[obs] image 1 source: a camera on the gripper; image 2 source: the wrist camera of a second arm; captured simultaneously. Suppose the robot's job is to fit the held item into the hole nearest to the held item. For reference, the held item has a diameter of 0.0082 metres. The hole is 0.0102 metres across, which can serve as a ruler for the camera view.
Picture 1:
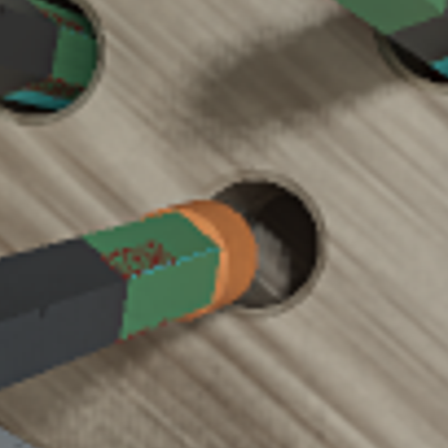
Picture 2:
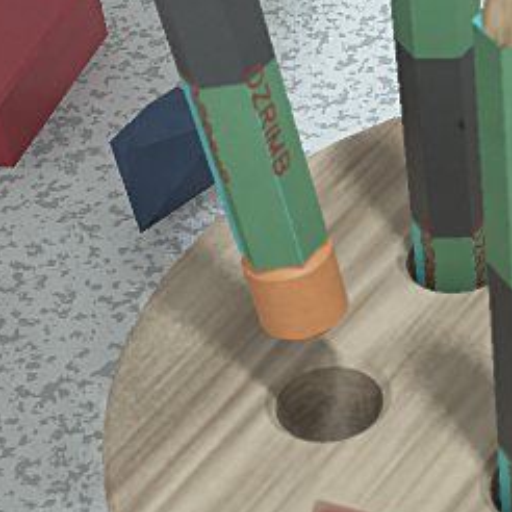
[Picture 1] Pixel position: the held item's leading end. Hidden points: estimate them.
x=208, y=253
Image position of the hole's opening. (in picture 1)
x=252, y=244
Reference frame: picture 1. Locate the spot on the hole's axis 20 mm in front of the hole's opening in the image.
x=191, y=240
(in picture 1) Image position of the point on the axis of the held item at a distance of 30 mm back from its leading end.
x=53, y=305
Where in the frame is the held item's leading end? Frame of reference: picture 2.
x=307, y=318
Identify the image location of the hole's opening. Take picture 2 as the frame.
x=328, y=397
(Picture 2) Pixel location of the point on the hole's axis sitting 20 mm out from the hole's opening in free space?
x=303, y=234
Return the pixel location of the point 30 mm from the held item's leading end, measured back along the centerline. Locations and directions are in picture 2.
x=216, y=31
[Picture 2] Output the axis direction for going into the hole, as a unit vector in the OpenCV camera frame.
[-0.02, 0.69, 0.72]
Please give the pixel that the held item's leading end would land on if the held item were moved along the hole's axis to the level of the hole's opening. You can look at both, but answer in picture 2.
x=318, y=388
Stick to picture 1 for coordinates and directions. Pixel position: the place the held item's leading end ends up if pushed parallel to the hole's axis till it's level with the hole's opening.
x=234, y=254
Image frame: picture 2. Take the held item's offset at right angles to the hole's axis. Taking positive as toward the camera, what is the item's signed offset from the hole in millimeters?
-1.4 mm
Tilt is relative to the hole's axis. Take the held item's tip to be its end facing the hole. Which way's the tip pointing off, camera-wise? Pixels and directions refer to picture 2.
Toward the camera.
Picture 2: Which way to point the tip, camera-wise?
Away from the camera.
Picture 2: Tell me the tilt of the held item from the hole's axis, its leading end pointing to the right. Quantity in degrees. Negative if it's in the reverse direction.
7
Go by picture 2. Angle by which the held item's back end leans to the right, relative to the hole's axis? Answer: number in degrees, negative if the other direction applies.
-7
